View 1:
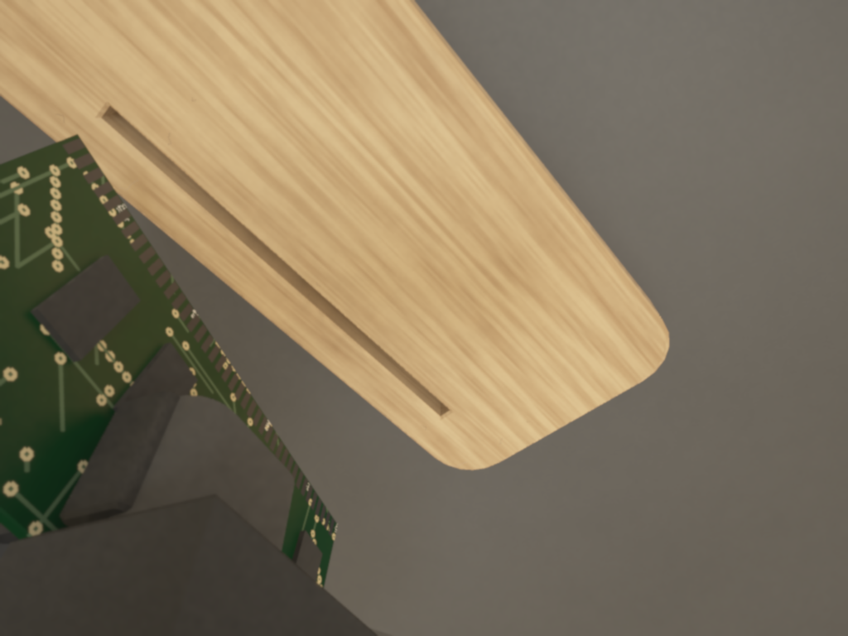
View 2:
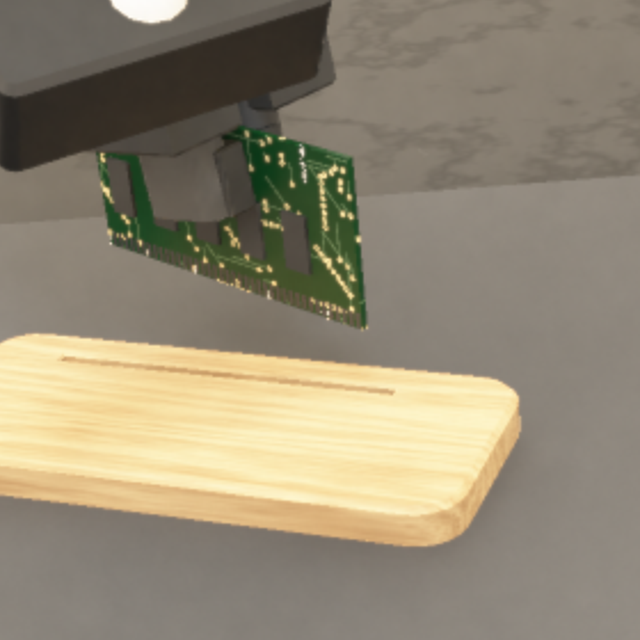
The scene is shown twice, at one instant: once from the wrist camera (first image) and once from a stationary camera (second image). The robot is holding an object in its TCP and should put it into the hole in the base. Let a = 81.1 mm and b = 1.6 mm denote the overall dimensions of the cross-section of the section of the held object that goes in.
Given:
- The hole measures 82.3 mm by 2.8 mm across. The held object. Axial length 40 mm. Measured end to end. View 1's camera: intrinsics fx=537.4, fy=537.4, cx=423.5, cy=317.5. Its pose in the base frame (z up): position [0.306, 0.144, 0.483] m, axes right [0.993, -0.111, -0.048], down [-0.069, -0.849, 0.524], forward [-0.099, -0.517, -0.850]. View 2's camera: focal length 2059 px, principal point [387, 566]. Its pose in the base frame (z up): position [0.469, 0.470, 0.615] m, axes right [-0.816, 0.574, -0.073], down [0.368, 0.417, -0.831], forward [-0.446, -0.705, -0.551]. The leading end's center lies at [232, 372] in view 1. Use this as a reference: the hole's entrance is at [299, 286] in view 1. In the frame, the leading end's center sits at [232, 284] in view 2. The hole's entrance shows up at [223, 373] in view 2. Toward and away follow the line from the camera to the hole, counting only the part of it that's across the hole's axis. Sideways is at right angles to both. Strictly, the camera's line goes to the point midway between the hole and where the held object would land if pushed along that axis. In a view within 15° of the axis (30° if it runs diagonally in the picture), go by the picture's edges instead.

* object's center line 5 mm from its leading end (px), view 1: [221, 391]
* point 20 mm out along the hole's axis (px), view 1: [268, 347]
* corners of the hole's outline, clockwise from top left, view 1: [112, 109], [447, 409], [438, 416], [103, 122]
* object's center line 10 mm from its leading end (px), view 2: [227, 244]
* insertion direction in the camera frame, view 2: [0.07, 0.83, 0.55]
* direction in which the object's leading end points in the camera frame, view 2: [0.07, 0.83, 0.55]
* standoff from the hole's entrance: 17.2 mm
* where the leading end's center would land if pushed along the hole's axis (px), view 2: [241, 351]
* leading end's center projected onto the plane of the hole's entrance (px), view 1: [263, 318]

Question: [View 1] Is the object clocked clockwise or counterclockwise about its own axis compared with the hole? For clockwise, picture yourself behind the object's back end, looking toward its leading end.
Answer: clockwise

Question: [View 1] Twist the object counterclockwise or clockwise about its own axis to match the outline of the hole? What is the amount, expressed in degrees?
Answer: 22 degrees counterclockwise

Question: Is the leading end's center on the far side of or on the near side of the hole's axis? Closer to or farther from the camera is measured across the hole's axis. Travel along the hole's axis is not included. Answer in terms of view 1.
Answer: far side

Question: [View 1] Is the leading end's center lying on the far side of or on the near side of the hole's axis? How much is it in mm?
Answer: 10.4 mm to the far side

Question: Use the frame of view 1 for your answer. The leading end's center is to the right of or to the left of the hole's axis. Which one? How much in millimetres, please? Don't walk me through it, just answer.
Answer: 3.0 mm left

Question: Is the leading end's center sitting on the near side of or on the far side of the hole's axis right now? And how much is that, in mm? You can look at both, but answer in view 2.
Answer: 9.7 mm to the far side

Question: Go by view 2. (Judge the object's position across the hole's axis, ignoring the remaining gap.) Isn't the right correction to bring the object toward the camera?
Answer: Yes

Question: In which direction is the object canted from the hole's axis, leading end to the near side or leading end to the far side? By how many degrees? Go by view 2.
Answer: 0 degrees
